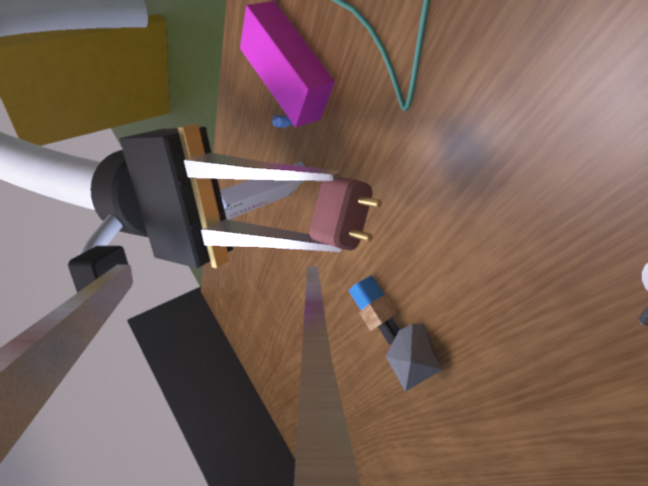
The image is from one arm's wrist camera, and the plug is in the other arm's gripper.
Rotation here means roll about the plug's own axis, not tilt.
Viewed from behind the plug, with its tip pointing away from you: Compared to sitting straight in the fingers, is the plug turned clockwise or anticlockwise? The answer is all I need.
anticlockwise

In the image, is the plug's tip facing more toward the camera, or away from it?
toward

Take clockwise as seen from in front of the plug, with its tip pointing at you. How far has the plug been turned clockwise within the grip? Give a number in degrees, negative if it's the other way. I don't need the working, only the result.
29

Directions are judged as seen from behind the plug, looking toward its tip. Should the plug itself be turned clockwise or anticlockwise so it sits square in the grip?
clockwise

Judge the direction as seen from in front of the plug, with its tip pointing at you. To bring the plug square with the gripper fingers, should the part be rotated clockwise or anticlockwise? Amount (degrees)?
anticlockwise, 29°
